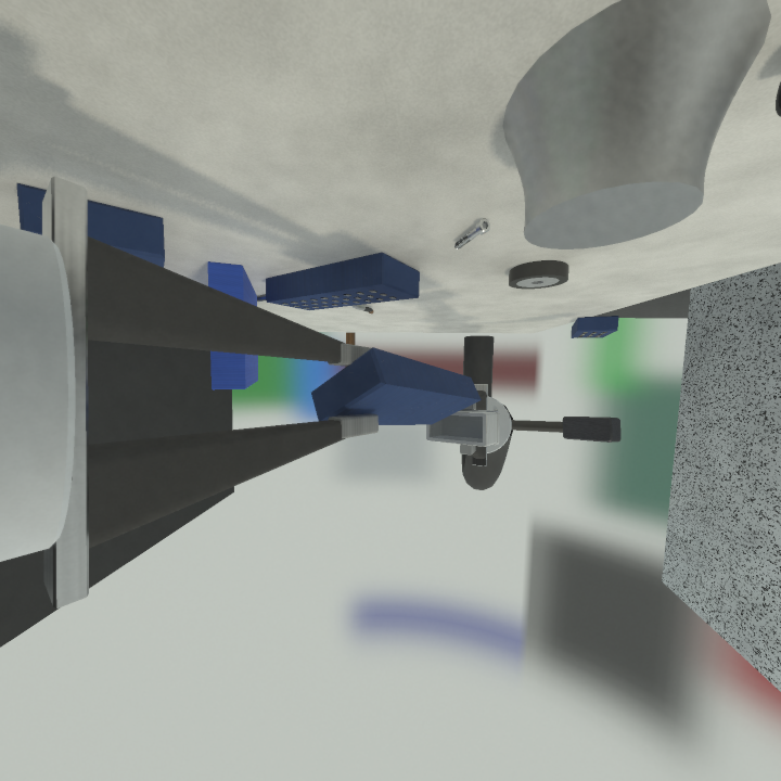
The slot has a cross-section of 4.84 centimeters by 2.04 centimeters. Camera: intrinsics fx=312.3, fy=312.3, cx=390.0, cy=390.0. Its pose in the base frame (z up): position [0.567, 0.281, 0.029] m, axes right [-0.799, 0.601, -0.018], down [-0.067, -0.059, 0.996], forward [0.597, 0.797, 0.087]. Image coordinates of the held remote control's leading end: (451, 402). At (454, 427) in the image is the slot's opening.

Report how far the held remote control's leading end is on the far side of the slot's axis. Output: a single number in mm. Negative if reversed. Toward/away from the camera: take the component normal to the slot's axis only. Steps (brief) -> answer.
Tip at (451, 402), slot at (454, 427)
Gap along the axis ≈ 7.6 mm
Pushed straight in, it lands at (455, 402)
Its miss has a component of 3.1 px toward the camera
Scale that way ≈ 1.1 px/mm
Offset = 3.1 / 1.1 = 2.8 mm
Final answer: -2.8
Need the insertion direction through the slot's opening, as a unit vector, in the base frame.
[0.00, 1.00, 0.09]
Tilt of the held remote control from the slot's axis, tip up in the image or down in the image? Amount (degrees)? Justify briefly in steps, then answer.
Tip at (451, 402)
50 mm back along its center line: (419, 398)
If it were straight, that would be at (419, 402)
The difference has a component of 3.9 px up in the image
At about 1.45 px/mm, that's 3.9 / 1.45 = 2.7 mm
Its rear end leans asin(2.7 / 50) = 3° that way, so its tip points down in the image
Final answer: Down, 3 degrees
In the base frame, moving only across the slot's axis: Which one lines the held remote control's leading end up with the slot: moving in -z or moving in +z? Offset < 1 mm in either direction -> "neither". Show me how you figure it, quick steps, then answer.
Move down in the image ≈ 21.3 mm, along [-0.18, -0.09, 0.98]
Move away from the camera ≈ 2.8 mm, along [0.98, -0.02, 0.18]
z: 21.3 × 0.98 + 2.8 × 0.18 = 21.4 mm
Final answer: +z
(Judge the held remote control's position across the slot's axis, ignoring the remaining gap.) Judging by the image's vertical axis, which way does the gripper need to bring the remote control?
Down
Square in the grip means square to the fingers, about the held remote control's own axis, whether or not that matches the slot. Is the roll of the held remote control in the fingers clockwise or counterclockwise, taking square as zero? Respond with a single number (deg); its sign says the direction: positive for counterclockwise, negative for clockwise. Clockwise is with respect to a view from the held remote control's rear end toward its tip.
27
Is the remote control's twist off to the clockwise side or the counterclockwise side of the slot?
counterclockwise
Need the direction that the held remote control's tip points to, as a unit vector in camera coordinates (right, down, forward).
[0.59, 0.08, 0.80]
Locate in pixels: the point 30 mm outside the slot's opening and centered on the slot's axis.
(437, 430)
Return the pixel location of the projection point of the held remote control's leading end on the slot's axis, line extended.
(450, 428)
